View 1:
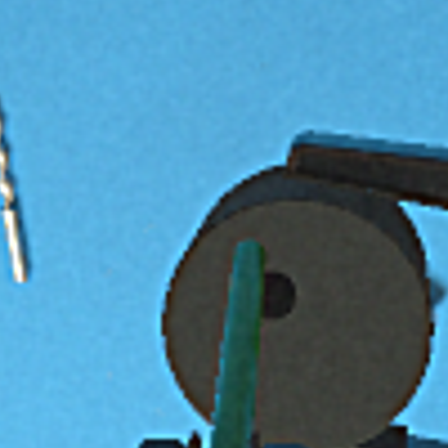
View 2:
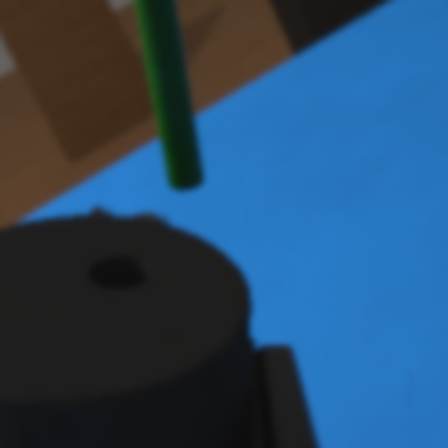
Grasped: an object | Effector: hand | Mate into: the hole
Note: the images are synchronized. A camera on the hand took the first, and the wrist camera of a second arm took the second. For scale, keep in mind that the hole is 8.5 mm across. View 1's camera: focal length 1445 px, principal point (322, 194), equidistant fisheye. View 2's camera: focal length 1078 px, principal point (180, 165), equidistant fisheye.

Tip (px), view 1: (250, 254)
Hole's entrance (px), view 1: (270, 295)
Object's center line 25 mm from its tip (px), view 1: (243, 322)
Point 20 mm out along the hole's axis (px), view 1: (260, 330)
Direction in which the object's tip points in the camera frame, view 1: [-0.01, -0.33, 0.94]
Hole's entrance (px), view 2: (119, 272)
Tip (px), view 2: (186, 181)
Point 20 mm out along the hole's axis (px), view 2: (112, 133)
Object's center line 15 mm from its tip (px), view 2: (168, 78)
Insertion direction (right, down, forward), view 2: [0.02, 0.90, 0.43]
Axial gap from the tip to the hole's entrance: 11.4 mm
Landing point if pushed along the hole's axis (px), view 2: (187, 257)
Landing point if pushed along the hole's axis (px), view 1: (256, 238)
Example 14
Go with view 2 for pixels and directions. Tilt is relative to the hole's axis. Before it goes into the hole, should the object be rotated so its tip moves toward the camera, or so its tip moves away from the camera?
It should be rotated so its tip moves toward the camera.
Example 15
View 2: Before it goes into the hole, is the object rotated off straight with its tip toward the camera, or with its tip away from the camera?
It's rotated with its tip away from the camera.
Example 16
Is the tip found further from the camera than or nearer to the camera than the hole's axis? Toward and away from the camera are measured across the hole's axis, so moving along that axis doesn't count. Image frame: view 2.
Further
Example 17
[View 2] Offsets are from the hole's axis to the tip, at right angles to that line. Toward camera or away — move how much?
3.4 mm toward the camera.
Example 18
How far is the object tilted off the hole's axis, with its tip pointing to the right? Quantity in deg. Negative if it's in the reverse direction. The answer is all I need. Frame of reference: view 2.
7.8
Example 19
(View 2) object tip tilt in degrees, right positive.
7.8
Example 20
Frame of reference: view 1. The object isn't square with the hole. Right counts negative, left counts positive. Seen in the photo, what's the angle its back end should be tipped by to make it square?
3.0°
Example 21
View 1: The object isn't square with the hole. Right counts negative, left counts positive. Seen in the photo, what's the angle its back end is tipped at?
-3.0°
